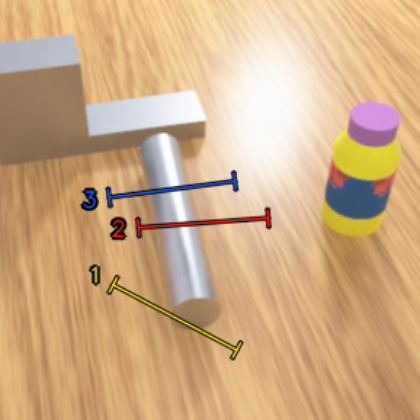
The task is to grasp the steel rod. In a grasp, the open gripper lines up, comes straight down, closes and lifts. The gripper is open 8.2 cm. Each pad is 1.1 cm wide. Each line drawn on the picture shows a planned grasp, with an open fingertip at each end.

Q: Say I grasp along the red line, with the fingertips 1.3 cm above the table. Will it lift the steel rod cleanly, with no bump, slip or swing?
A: Yes
